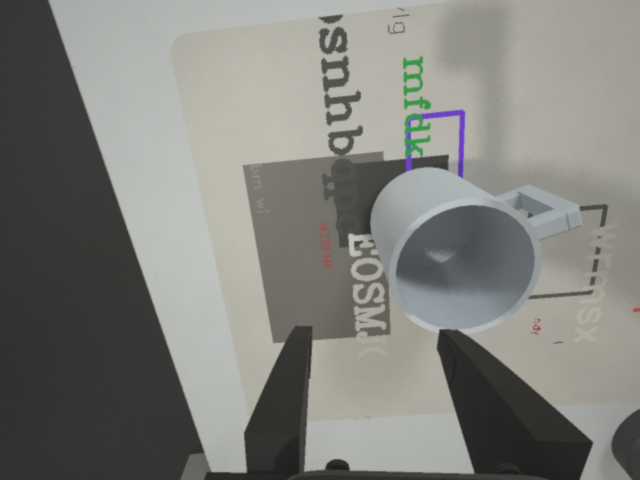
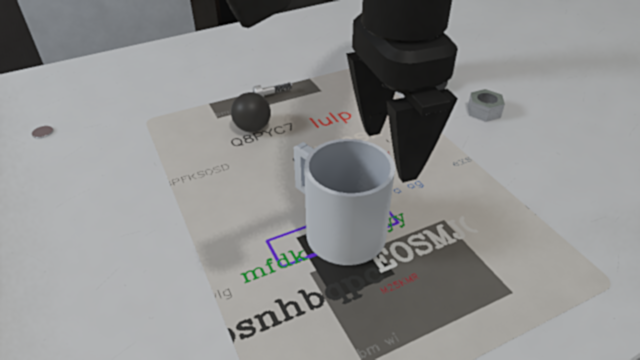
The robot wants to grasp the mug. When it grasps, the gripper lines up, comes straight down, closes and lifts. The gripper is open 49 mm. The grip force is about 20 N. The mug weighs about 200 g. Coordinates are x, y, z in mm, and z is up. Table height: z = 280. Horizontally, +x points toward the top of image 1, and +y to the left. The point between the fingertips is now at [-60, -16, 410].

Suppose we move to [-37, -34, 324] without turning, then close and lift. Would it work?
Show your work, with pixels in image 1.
Open fingertips: [347, 216] and [430, 217]
Their height above the table: 44 mm
Way in: clear.
The fingers overlap it by 40 mm from their tips.
Width at the pads: 12 mm
Once gripped, the pads press on it about 5° from head-on.
Weight: about 200 g
Center of mass: [447, 234], 40 mm horizontally from the middle of where it's gripped
The pads can hold that.
Answer: Yes
